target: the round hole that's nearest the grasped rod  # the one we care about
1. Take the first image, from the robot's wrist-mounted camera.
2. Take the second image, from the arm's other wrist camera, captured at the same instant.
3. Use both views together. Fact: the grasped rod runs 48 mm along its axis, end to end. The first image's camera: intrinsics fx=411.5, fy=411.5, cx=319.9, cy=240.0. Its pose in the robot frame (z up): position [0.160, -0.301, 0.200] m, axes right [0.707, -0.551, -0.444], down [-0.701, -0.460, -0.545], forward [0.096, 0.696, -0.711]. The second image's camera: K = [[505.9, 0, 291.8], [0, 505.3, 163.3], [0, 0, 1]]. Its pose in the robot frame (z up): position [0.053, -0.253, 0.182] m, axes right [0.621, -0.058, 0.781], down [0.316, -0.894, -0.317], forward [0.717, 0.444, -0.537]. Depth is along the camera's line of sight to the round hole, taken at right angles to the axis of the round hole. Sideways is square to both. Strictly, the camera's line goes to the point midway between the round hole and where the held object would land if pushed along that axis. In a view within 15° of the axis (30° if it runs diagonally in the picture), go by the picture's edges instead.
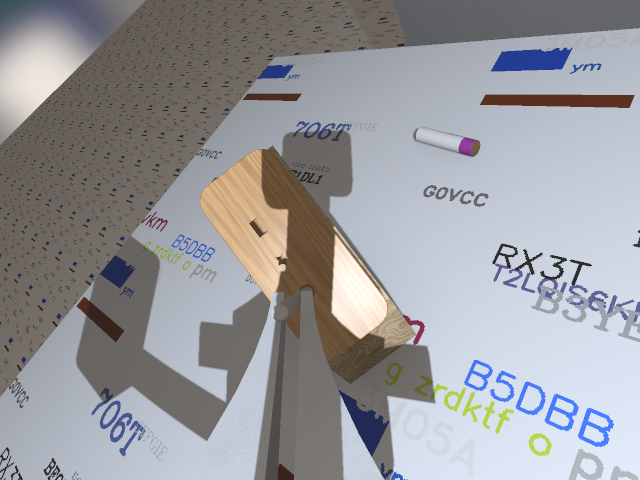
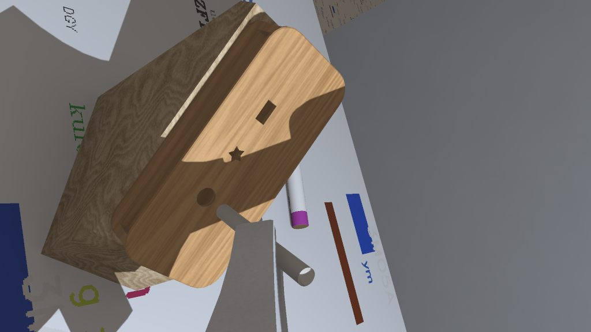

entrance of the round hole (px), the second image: [206, 197]
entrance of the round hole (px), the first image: [307, 292]
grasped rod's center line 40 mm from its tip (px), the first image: [285, 308]
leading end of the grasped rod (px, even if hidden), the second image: [222, 210]
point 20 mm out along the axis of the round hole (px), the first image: [302, 298]
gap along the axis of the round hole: 10.1 mm

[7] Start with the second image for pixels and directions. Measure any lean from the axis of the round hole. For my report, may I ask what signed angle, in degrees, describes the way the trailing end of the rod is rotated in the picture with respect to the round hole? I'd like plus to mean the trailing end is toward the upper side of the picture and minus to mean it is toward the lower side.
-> +2°

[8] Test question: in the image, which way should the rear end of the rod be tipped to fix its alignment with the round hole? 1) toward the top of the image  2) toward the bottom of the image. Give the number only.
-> 2

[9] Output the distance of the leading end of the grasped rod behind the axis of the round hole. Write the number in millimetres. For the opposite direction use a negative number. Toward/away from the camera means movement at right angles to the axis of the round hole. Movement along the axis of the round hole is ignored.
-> 1.2
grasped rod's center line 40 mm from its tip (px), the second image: [288, 263]
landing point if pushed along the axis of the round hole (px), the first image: [309, 290]
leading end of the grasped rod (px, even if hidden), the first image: [307, 292]
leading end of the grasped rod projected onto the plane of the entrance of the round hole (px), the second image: [209, 198]

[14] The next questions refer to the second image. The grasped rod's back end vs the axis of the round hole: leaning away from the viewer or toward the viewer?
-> toward

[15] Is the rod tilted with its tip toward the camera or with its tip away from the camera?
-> It's tilted 4° with its tip away from the camera.

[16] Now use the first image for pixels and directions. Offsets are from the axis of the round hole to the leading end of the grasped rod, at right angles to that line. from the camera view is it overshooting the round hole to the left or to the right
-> to the right

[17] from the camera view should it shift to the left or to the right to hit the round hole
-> to the left
